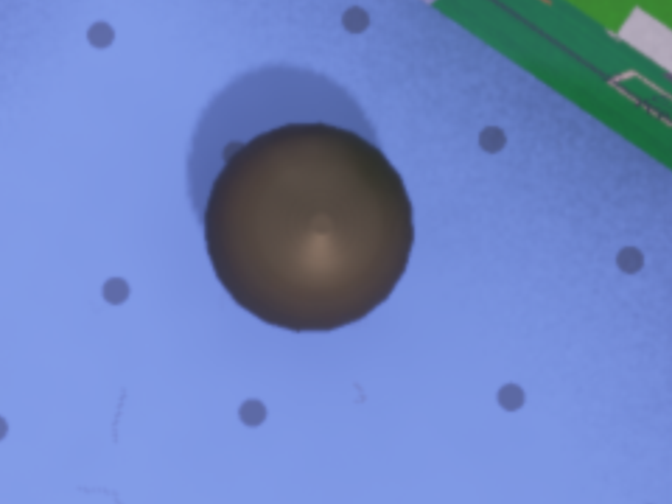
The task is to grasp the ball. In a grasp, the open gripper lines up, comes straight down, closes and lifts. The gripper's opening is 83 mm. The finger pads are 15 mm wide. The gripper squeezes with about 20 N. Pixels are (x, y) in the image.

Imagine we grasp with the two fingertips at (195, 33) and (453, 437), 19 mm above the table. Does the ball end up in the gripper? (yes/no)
yes
